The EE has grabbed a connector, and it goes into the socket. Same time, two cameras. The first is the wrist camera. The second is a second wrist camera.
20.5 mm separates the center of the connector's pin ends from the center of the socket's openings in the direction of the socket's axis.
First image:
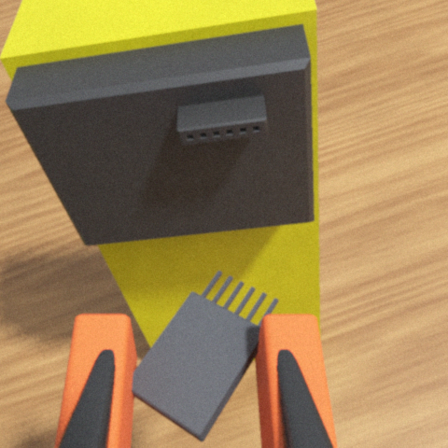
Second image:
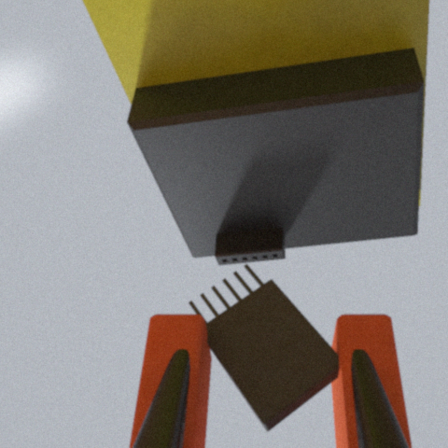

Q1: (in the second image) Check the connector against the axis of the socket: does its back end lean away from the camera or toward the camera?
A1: Toward
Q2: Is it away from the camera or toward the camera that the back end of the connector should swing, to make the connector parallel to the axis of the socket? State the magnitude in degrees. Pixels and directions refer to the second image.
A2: Away, 11°
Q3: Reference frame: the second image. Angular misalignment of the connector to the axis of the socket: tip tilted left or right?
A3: Left
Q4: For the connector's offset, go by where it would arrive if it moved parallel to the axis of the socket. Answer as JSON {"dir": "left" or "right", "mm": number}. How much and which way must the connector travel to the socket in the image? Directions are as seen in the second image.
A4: {"dir": "right", "mm": 6.5}
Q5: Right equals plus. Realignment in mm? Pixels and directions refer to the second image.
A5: 6.5 mm
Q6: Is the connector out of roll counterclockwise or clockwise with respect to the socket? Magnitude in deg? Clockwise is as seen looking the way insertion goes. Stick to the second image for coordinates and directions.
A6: 0°
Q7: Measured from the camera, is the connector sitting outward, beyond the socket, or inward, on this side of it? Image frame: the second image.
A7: Inward
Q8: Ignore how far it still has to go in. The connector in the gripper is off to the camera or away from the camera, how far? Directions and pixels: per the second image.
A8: To the camera, 20.6 mm.
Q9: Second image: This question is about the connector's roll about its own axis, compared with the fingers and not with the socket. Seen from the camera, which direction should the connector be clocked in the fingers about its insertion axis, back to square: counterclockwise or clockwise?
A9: clockwise
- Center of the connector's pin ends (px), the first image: (247, 285)
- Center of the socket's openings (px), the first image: (222, 133)
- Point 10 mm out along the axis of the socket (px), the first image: (224, 171)
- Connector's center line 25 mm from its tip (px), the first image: (173, 396)
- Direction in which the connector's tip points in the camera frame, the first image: [0.56, -0.70, 0.45]
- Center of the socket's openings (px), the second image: (250, 258)
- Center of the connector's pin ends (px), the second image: (218, 283)
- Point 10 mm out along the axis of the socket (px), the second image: (248, 293)
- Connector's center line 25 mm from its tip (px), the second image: (294, 381)
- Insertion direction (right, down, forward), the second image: [0.00, -0.75, 0.66]
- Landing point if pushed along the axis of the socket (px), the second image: (224, 202)
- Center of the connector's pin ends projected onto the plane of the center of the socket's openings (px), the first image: (242, 204)
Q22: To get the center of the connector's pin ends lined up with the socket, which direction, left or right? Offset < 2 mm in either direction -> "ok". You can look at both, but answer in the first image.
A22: Left
